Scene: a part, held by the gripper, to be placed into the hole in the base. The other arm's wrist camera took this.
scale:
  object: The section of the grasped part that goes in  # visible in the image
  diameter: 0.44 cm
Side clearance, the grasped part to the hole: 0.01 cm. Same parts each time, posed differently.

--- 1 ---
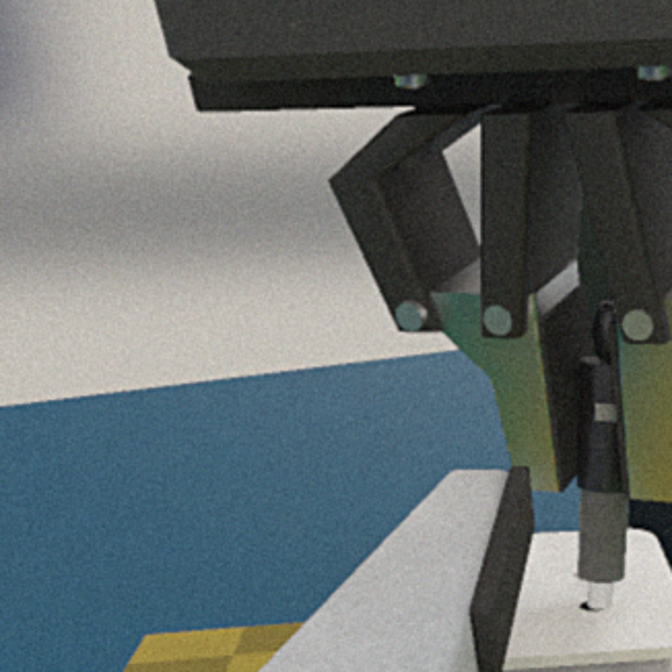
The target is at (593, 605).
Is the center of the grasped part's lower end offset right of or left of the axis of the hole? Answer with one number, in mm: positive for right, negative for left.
1.1
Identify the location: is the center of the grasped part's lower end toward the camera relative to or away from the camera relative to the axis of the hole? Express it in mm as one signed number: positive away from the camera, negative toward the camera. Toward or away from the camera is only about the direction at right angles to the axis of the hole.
-0.5
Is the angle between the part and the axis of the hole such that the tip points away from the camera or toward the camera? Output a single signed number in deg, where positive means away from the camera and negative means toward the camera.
-1
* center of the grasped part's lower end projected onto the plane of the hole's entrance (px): (599, 606)

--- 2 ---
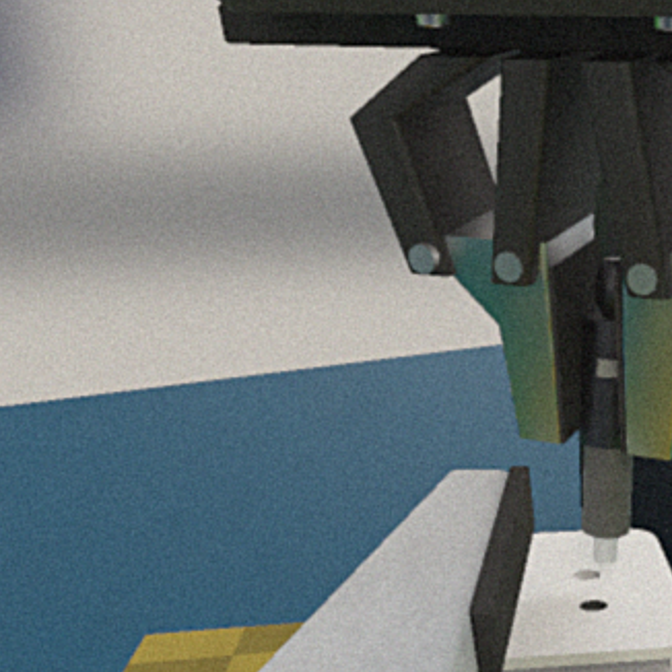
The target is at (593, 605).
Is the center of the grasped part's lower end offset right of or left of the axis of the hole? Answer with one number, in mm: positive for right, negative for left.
2.2
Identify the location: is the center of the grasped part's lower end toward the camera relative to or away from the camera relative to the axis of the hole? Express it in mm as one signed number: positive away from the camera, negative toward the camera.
4.2
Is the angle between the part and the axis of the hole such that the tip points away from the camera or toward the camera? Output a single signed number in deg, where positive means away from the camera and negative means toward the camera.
1
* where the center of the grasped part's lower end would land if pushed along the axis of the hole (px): (605, 596)

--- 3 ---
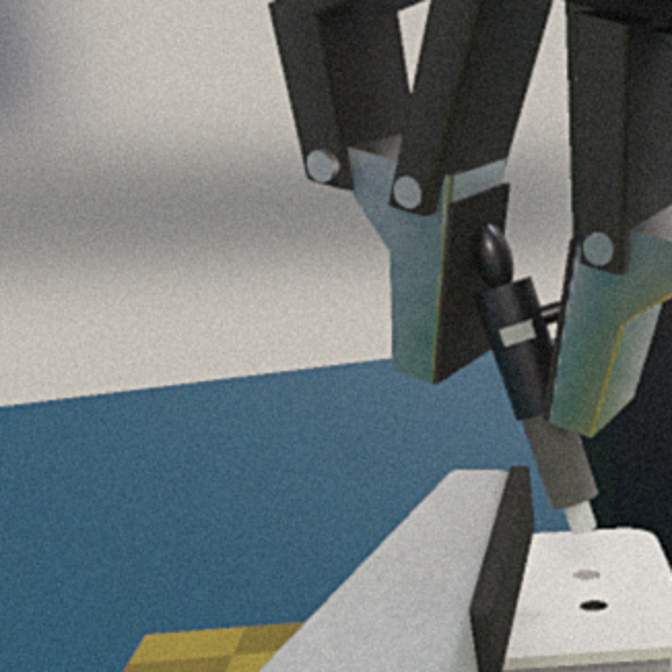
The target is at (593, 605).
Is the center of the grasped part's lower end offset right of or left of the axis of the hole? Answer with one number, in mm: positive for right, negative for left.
-1.3
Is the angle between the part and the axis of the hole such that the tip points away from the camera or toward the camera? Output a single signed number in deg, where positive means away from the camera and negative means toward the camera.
-3
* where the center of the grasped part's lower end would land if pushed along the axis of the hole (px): (586, 605)

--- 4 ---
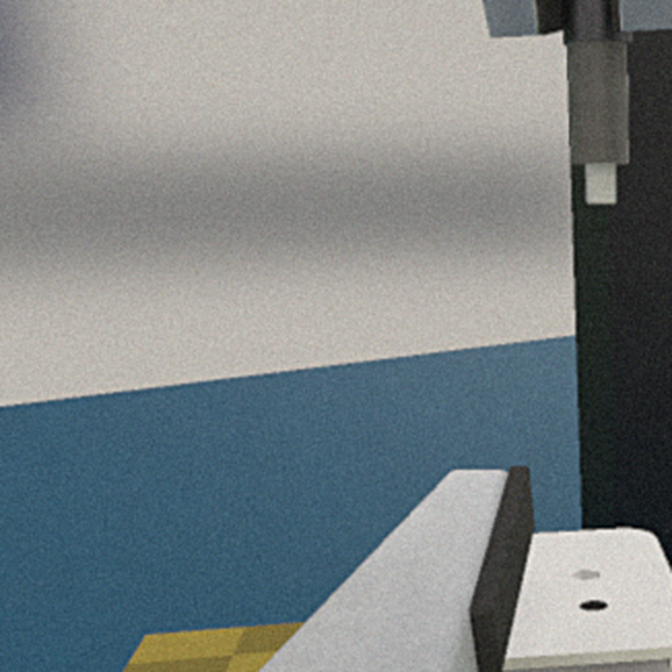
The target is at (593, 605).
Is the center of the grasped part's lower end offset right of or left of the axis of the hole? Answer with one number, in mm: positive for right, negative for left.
2.9
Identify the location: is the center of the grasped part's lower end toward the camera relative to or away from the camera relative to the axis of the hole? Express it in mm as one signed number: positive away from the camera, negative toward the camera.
-7.6
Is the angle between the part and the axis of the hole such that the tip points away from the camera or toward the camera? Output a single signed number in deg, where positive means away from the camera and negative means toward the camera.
-1
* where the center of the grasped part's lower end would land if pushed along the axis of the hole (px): (610, 622)

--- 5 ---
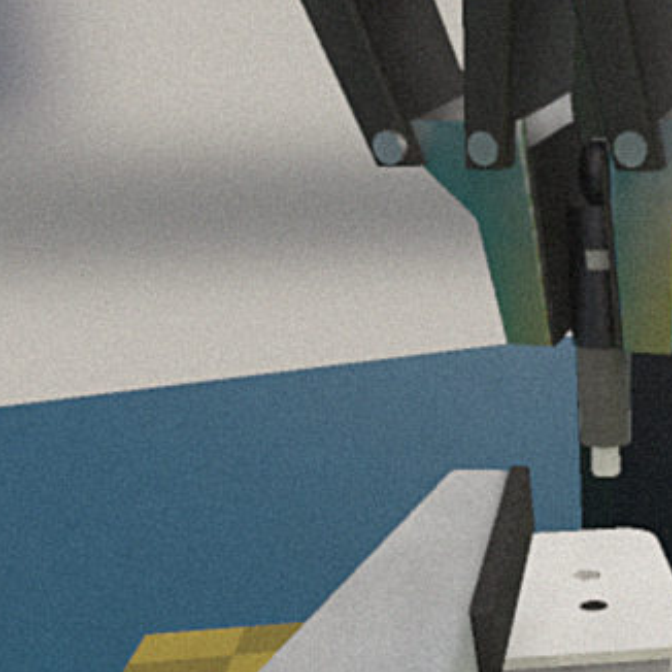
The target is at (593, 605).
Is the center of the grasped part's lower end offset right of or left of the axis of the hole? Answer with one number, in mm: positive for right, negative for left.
2.7
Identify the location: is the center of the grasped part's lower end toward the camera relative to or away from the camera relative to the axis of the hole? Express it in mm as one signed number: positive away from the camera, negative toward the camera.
-2.4
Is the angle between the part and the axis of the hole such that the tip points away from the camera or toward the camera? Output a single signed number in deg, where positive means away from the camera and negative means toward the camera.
3
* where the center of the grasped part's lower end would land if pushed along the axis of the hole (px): (609, 610)

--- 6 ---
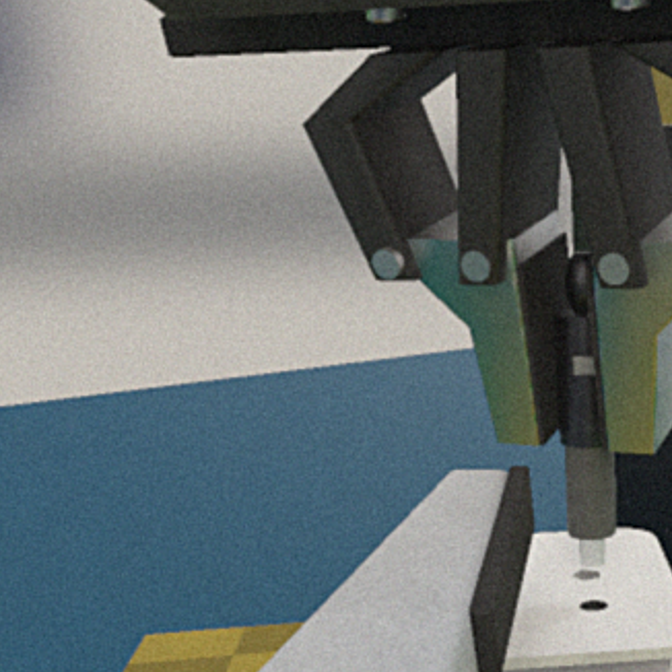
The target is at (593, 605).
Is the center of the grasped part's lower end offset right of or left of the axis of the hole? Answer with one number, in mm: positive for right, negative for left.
0.0
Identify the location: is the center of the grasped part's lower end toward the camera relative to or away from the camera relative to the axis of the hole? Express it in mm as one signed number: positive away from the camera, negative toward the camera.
0.0
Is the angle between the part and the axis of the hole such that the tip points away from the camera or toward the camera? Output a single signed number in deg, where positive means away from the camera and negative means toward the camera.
0
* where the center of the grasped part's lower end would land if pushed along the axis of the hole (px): (593, 605)

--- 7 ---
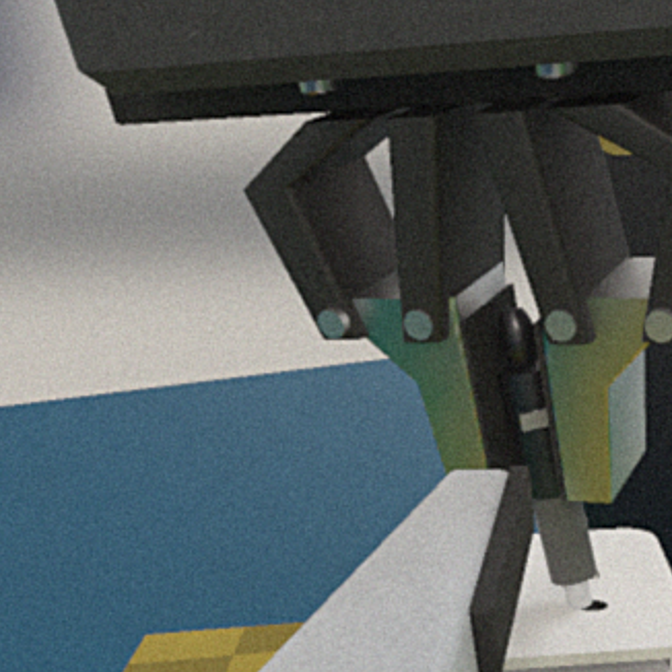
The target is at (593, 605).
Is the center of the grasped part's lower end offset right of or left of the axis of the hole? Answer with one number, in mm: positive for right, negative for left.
-2.3
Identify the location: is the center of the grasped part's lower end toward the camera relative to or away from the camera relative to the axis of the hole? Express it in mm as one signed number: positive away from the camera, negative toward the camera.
-0.2
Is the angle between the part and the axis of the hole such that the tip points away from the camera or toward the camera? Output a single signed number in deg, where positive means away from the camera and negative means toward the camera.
2
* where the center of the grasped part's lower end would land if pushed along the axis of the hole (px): (580, 606)

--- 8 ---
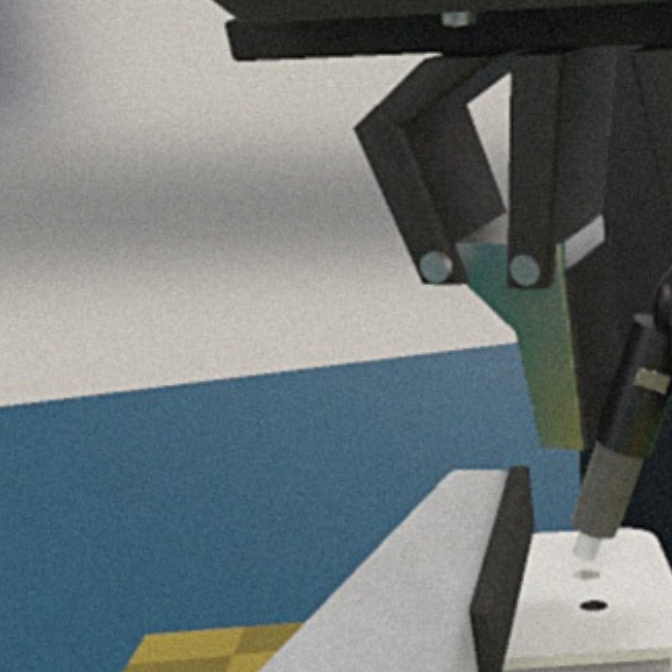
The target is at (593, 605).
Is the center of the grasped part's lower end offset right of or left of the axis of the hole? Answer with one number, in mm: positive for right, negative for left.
-1.5
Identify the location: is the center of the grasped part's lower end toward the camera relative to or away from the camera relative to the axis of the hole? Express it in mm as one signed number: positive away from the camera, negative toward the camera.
2.7
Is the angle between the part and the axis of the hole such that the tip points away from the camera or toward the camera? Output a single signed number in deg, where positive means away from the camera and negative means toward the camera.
8
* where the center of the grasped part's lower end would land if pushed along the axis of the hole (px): (585, 600)
